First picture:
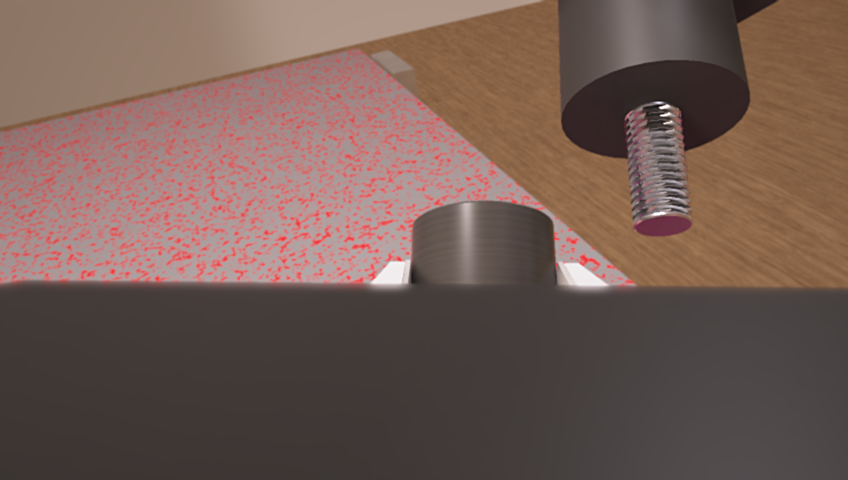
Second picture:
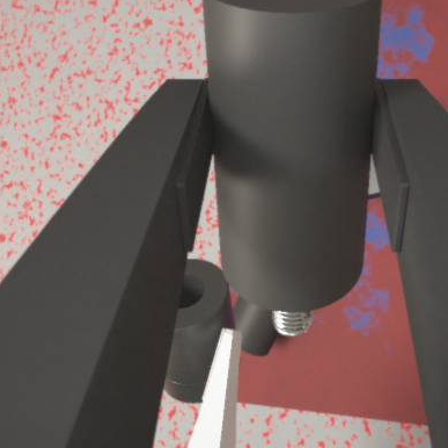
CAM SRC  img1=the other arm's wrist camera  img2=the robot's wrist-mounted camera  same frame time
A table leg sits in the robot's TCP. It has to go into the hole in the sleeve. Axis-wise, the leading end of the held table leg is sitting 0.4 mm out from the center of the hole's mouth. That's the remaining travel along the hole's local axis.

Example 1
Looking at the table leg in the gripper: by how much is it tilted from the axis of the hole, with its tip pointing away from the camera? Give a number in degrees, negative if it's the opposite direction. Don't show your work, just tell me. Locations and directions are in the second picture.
-1

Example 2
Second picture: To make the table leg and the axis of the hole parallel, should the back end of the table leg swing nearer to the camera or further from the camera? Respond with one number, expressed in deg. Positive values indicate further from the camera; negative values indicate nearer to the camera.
-1

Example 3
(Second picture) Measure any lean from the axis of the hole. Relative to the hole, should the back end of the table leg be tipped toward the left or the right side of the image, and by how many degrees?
Toward the left side, 3 degrees

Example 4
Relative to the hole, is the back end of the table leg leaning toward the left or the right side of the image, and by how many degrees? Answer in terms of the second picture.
Toward the right side, 3 degrees

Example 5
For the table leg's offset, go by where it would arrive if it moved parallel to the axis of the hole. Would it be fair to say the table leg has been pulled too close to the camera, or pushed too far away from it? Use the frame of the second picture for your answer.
pulled

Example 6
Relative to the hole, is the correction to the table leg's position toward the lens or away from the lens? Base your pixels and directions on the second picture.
Away from the lens
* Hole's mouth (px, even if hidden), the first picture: (482, 226)
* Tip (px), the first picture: (663, 226)
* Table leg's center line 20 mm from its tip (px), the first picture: (652, 125)
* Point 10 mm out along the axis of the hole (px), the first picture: (481, 173)
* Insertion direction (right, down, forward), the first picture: [-0.01, 0.94, -0.34]
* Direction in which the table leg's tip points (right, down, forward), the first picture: [-0.05, 0.92, -0.38]
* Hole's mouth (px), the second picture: (183, 291)
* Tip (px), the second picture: (292, 320)
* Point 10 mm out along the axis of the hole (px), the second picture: (178, 265)
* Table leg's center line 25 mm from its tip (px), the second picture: (292, 245)
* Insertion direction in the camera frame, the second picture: [0.05, 0.84, 0.54]
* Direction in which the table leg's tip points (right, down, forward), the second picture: [0.00, 0.86, 0.51]
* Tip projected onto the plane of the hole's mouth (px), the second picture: (292, 321)
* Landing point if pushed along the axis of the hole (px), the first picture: (663, 228)

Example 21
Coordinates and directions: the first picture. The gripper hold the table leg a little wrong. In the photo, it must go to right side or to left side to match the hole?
Left side

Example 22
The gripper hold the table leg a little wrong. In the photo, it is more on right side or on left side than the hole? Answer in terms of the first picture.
Right side
